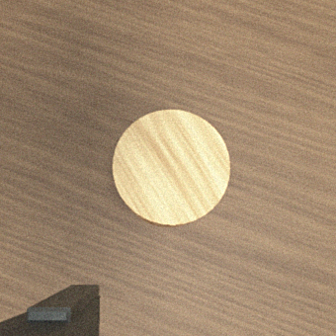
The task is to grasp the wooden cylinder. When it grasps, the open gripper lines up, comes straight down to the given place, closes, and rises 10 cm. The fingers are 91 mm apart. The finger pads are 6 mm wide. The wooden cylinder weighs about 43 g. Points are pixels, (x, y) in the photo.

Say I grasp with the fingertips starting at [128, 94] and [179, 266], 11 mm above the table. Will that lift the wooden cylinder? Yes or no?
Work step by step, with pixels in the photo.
Way in: clear.
The fingers overlap it by 23 mm from their tips.
Width at the pads: 50 mm
Once gripped, the pads press on it about 10° from head-on.
Weight: about 43 g
Center of mass: [169, 172], 8 mm horizontally from the middle of where it's gripped
The pads can hold that.
Answer: Yes
